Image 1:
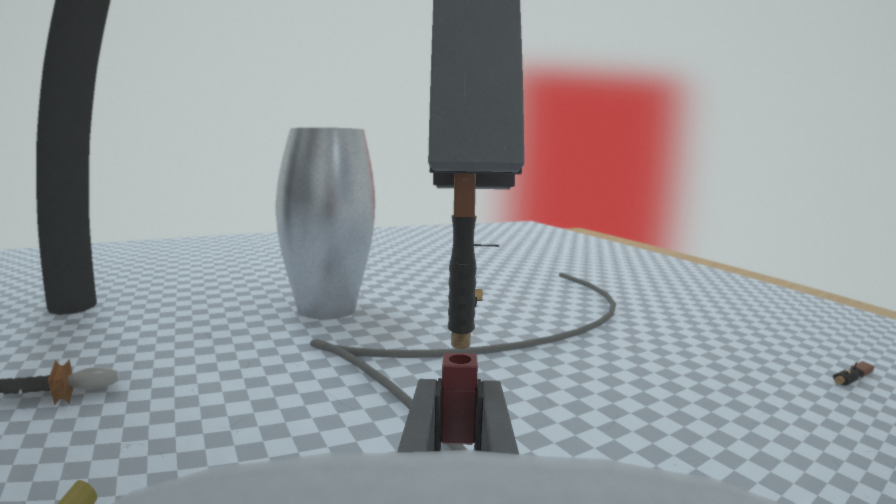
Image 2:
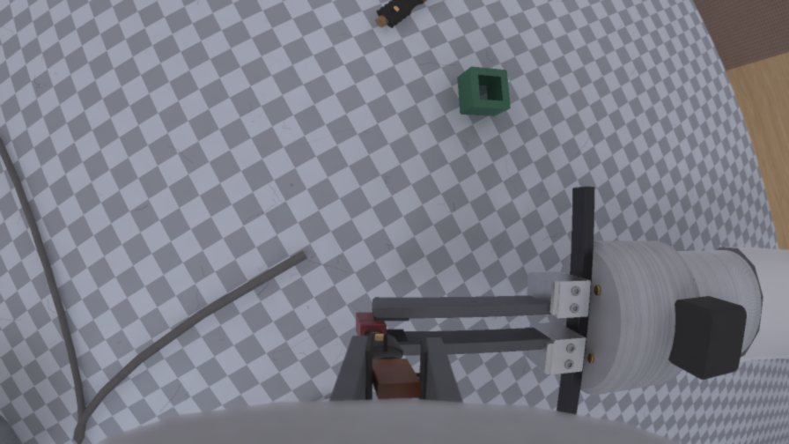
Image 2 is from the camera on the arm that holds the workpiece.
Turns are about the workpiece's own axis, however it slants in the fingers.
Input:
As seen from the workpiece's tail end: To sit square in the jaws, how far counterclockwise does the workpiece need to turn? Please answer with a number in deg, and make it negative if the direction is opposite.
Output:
0
